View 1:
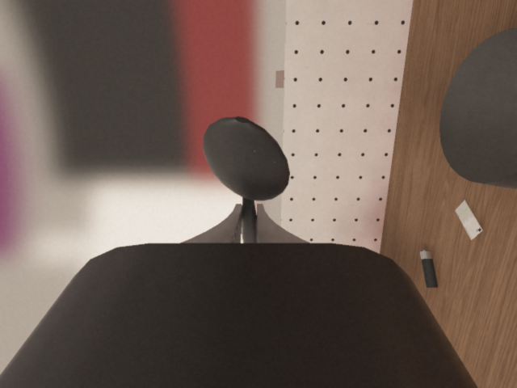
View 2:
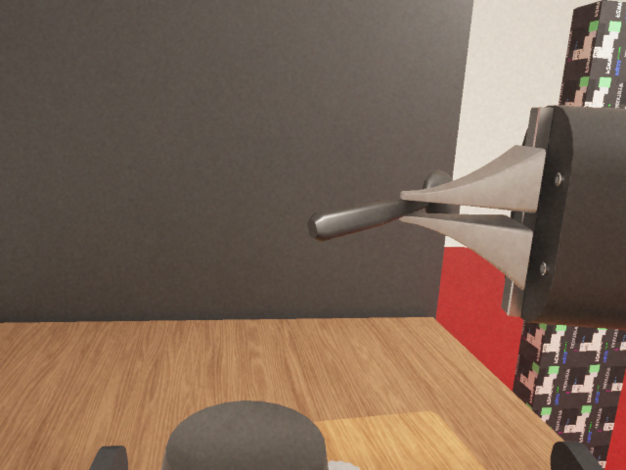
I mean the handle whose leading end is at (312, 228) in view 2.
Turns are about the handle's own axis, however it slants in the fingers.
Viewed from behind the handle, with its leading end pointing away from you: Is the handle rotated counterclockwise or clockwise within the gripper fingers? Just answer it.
clockwise
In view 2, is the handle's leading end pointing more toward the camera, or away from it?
toward
